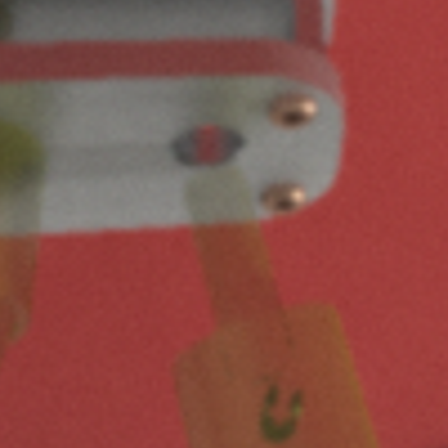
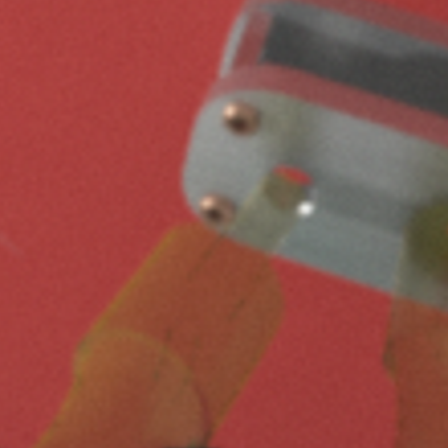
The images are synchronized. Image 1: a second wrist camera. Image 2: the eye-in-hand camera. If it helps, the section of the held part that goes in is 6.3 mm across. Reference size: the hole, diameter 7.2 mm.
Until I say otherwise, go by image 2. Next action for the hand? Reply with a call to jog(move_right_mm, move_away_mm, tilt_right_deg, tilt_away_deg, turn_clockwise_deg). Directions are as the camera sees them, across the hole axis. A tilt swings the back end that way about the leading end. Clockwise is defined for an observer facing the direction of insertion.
jog(0.5, 2.1, 14, 8, 0)
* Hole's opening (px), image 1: (207, 147)
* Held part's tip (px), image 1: (212, 181)
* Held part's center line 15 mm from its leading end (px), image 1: (250, 321)
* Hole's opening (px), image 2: (288, 190)
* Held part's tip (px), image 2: (283, 193)
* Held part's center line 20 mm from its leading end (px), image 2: (207, 302)
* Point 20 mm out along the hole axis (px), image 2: (250, 328)
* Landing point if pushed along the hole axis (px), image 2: (287, 177)
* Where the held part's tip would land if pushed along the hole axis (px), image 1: (213, 158)
